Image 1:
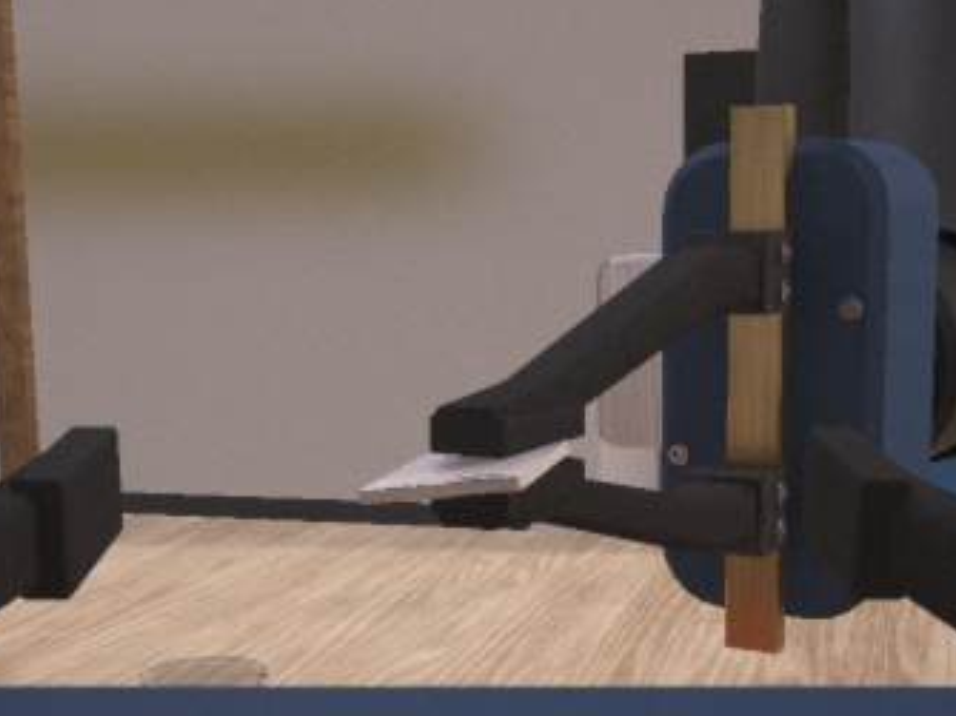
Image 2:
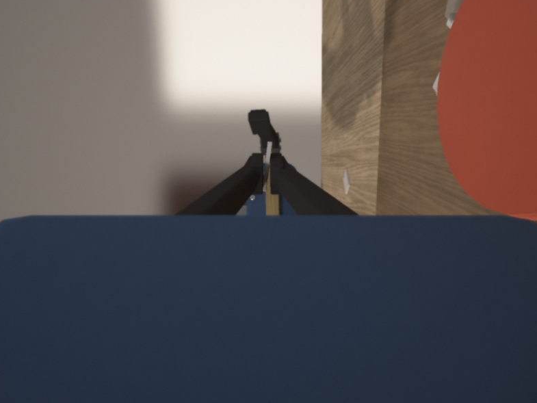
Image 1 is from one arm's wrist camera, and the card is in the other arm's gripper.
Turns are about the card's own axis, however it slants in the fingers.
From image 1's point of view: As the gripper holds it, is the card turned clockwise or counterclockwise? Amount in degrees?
counterclockwise, 7.2°
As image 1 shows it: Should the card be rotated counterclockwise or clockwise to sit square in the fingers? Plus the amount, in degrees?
clockwise, 7.2°
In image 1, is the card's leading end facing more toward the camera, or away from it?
toward
